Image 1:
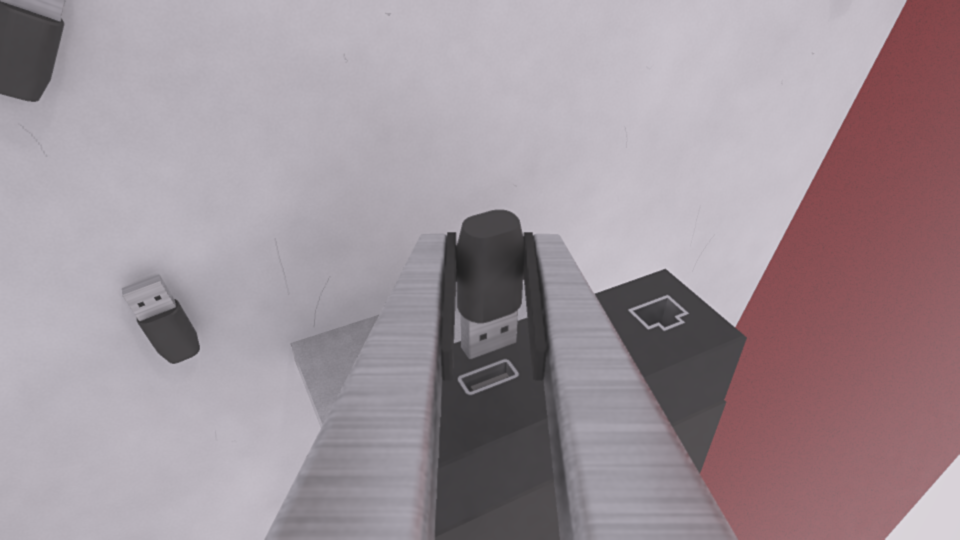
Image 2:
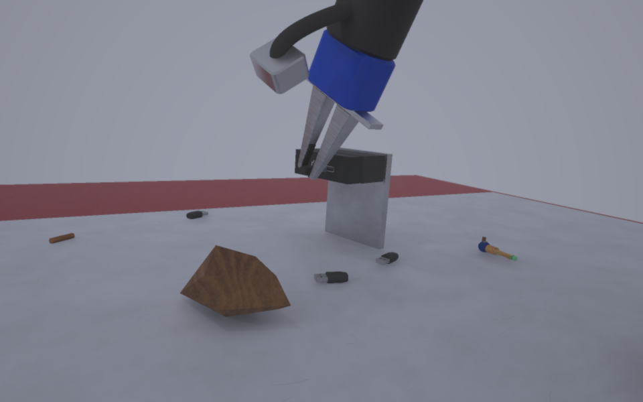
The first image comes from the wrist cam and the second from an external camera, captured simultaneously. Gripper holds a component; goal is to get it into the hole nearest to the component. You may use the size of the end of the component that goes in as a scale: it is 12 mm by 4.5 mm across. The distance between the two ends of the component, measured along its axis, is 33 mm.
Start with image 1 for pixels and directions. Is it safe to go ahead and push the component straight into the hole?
Yes. It's lined up and straight, so slide it straight in.
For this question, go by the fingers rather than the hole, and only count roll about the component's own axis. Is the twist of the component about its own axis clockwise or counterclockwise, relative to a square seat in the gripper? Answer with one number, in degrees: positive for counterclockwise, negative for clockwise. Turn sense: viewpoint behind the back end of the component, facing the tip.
+26.7
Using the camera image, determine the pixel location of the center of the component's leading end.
(488, 345)
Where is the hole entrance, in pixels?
(488, 376)
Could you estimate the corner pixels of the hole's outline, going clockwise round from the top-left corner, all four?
(460, 378), (506, 361), (516, 374), (469, 392)
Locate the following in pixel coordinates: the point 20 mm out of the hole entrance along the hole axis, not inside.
(489, 314)
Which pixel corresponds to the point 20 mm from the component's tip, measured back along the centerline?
(490, 276)
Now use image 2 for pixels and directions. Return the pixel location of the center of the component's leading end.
(323, 169)
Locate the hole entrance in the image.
(329, 168)
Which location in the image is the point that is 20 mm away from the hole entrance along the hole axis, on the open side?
(317, 169)
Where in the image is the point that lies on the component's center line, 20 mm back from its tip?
(311, 169)
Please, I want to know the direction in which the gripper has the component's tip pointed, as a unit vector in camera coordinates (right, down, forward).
[0.72, -0.09, 0.69]
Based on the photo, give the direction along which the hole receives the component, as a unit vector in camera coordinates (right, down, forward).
[0.72, -0.09, 0.68]
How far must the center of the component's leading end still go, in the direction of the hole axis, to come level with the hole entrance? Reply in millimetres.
10.7 mm
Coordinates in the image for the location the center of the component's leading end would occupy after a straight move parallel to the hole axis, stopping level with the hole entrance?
(329, 168)
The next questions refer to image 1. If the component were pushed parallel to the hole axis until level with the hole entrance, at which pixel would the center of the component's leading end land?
(488, 377)
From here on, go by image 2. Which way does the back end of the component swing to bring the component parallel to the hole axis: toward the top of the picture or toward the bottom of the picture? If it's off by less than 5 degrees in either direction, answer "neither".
neither
